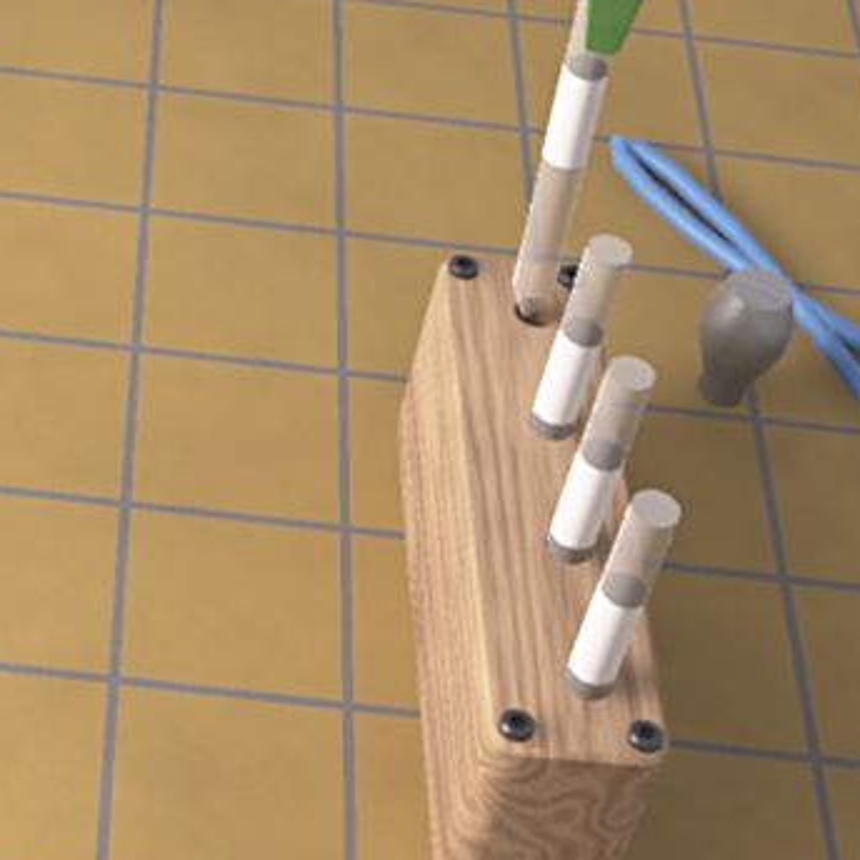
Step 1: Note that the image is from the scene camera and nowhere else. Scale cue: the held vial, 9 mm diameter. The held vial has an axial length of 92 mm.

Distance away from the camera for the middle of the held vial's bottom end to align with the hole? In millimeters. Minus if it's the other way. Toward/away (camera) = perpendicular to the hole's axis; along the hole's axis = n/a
1
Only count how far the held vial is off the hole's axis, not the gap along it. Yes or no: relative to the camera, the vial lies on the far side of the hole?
No
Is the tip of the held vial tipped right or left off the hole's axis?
Right
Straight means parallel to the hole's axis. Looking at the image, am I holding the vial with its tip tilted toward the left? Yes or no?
No
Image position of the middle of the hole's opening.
[535, 312]
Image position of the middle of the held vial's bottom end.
[526, 313]
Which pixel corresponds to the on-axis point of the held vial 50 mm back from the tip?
[568, 140]
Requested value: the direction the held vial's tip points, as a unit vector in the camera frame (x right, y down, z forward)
[-0.04, 0.71, 0.70]
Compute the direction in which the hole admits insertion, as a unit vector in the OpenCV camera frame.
[-0.09, 0.70, 0.71]
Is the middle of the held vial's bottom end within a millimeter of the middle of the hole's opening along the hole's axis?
Yes
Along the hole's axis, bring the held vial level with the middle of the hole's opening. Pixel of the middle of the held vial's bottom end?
[526, 314]
